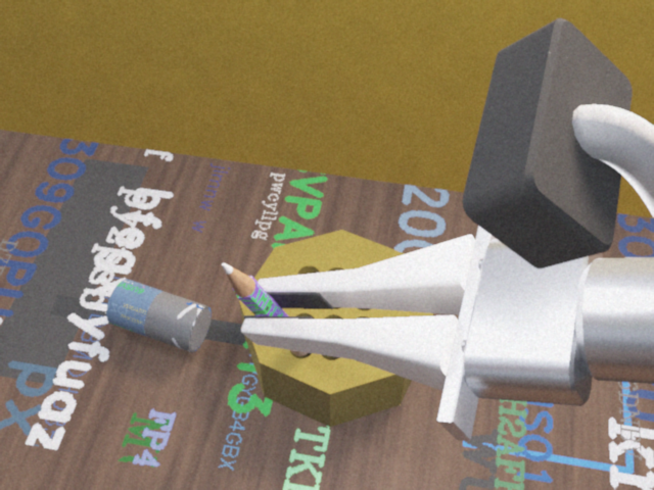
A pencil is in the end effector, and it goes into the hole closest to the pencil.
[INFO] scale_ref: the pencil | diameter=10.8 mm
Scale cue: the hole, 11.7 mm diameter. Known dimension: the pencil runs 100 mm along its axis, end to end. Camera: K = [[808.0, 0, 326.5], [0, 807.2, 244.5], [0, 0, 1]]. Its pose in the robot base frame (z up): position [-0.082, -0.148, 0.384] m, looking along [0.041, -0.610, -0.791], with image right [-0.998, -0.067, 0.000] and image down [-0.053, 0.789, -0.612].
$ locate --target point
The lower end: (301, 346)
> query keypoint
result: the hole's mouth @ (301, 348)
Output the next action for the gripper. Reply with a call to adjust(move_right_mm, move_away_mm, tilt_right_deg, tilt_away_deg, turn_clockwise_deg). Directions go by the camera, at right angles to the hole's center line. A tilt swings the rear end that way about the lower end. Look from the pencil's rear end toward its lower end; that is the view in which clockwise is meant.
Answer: adjust(-0.1, -0.2, 17, 10, 0)
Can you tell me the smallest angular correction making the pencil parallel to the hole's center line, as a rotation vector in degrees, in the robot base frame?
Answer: [12, -15, 0]
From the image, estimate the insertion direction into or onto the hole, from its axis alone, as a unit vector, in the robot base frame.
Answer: [0.00, 0.00, -1.00]
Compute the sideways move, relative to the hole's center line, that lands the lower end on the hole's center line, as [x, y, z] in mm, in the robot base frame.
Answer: [0.1, 0.2, 0.0]
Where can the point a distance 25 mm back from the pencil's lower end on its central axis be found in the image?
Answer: (285, 329)
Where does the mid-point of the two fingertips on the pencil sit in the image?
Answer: (255, 311)
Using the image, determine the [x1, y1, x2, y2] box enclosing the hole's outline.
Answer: [289, 338, 313, 358]
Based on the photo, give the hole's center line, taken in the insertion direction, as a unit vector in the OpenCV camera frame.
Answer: [0.00, 0.61, 0.79]
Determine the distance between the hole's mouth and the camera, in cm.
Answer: 40.3 cm
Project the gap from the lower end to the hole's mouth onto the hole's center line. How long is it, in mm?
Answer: 1.6 mm
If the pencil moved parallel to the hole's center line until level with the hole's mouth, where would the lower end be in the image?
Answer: (301, 347)
